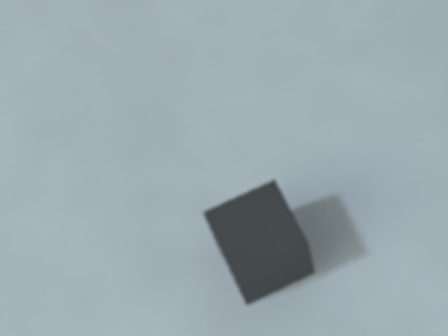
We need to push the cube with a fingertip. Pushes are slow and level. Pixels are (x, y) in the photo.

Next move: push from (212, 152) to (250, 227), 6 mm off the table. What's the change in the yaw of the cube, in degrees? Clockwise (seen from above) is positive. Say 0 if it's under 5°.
0
